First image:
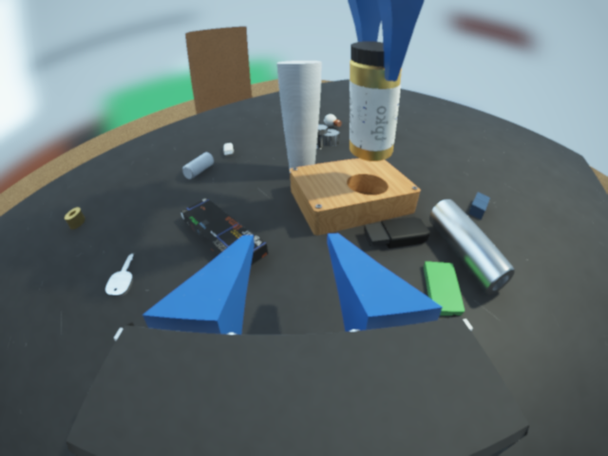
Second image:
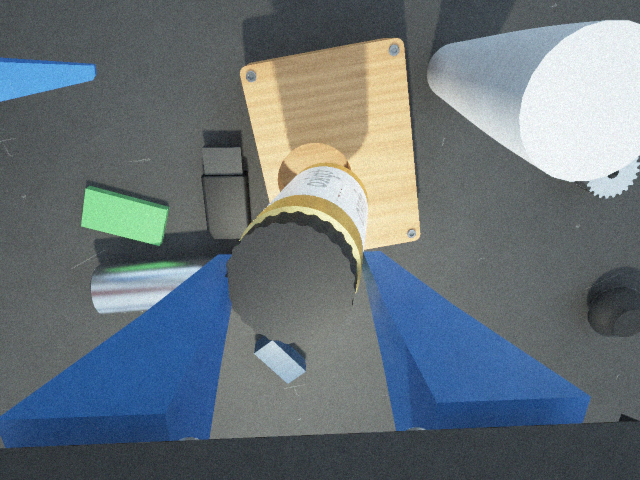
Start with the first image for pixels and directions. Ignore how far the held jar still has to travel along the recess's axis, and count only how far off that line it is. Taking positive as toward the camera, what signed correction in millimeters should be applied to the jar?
+4.8 mm
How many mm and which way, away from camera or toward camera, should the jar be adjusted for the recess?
4.8 mm toward the camera.
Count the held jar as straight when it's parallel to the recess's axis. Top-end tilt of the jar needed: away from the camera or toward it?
The top end needs tilting 12° away from the camera.
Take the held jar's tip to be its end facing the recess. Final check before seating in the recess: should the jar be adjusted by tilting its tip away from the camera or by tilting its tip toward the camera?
It should be adjusted by tilting its tip 12° toward the camera.
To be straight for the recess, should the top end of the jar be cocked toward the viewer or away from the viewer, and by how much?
Away from the viewer, 12°
